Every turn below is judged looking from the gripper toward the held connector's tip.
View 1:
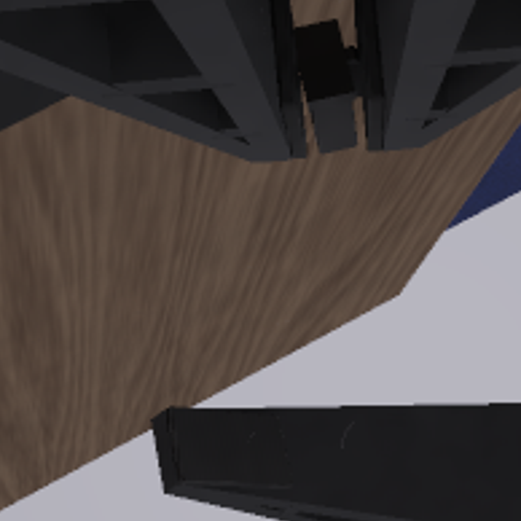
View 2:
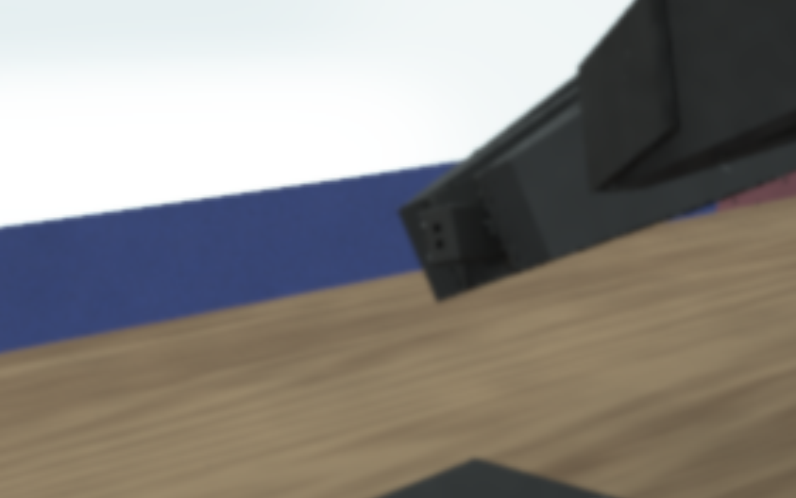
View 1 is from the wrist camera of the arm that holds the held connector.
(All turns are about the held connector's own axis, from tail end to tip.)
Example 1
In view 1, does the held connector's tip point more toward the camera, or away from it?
Away
